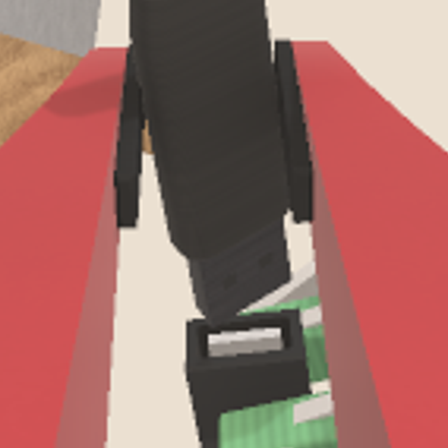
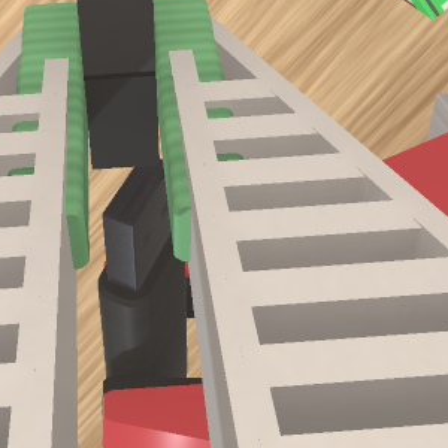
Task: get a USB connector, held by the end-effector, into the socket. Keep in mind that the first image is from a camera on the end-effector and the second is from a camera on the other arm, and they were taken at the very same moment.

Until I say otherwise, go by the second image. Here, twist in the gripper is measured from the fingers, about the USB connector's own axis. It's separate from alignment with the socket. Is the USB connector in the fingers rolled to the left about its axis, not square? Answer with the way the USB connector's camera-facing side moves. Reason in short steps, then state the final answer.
Across its tip, its midline runs from (123, 181) to (154, 191)
Square in the fingers, that would run from (121, 187) to (155, 185)
So it's rolled about 29° to the left
Final answer: Yes
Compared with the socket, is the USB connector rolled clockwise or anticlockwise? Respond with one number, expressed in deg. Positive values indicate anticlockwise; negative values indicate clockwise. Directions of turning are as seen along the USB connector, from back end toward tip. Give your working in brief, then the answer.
Across its tip, its midline runs from (123, 181) to (154, 191)
Matched to the socket, that would run from (121, 187) to (155, 185)
So it's rolled about 30° anticlockwise
Final answer: +30
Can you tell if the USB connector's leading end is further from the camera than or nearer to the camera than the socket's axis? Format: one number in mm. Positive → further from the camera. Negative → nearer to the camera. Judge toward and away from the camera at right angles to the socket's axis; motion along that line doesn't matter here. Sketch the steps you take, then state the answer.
The second image: tip at (138, 186), socket at (123, 125)
The first image: tip at (244, 293), socket at (243, 337)
Let g be the gap along the axis, d the offset away from the second image's camera, and s the offset to the right in the second image
s ≈ 1.5 mm
In the second image it looks 7.7 mm out along the axis: 0.76 g - 0.64 d + 0.01 s = 7.7
In the first image it looks 1.0 mm across the axis (right is positive): -0.99 d - 0.1 s = 1.0
Solving: g = 9.1 mm, d = -1.2 mm
Final answer: -1.2
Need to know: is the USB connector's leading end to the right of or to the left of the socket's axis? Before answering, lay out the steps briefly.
Tip at (138, 186), socket at (123, 125)
Gap along the axis ≈ 9.1 mm
Pushed straight in, it lands at (135, 131)
Its miss has a component of 12.0 px to the right
Scale that way ≈ 7.99 px/mm
Offset = 12.0 / 7.99 = 1.5 mm
Final answer: Right
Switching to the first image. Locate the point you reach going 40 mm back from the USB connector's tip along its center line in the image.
(200, 29)
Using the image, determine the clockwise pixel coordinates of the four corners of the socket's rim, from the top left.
(196, 326), (289, 316), (292, 348), (196, 358)
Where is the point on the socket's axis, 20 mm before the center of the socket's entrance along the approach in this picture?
(223, 218)
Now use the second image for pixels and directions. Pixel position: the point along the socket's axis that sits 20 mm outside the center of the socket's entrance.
(130, 240)
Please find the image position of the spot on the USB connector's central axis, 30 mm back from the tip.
(147, 340)
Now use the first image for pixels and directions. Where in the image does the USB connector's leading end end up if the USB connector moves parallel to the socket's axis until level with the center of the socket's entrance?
(253, 345)
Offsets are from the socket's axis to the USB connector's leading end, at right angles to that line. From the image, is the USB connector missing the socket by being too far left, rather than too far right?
No
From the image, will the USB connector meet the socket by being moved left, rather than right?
Yes
